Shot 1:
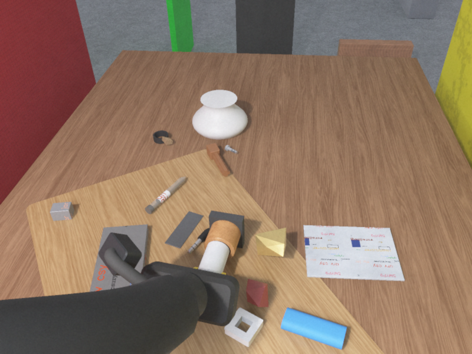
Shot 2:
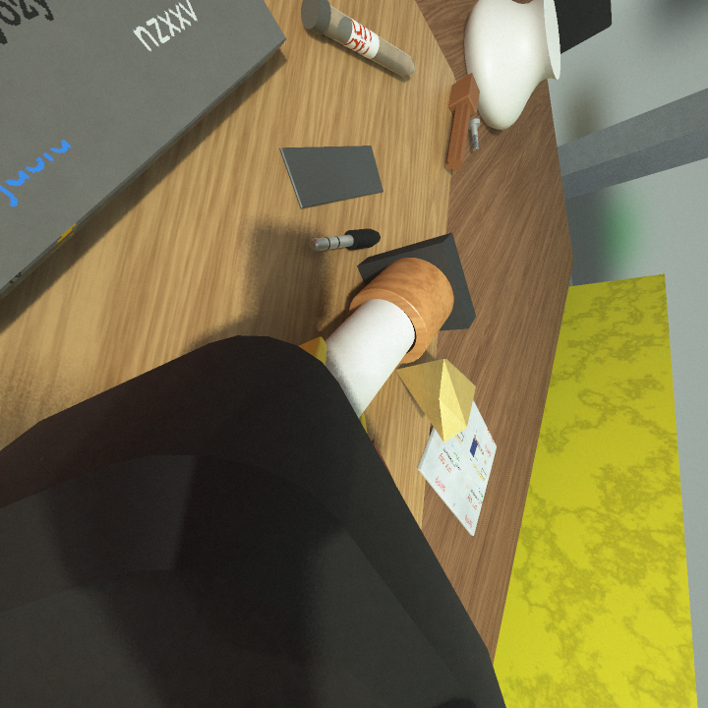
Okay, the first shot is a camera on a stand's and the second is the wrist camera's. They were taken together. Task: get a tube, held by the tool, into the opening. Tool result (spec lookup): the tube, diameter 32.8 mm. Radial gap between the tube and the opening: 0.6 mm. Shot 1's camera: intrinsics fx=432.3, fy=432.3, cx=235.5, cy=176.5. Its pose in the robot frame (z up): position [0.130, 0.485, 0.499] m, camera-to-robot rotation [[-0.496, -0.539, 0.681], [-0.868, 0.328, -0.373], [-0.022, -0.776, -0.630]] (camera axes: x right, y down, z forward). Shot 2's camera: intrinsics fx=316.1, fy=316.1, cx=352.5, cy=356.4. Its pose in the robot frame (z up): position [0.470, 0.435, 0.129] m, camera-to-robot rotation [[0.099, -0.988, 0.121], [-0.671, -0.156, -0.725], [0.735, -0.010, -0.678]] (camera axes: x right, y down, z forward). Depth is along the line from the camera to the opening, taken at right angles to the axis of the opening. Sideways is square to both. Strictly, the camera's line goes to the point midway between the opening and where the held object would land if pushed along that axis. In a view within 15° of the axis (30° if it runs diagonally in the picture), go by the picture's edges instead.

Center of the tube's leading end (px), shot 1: (218, 249)
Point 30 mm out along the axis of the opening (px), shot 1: (213, 265)
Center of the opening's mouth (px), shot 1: (219, 249)
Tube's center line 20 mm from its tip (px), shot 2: (364, 350)
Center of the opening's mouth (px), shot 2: (385, 329)
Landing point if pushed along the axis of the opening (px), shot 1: (218, 248)
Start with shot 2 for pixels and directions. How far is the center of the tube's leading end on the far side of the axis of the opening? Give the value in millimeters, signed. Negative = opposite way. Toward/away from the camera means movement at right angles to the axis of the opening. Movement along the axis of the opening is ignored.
-0.8
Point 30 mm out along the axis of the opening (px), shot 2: (354, 365)
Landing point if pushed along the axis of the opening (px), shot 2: (384, 327)
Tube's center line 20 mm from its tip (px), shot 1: (214, 259)
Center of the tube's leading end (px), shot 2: (384, 327)
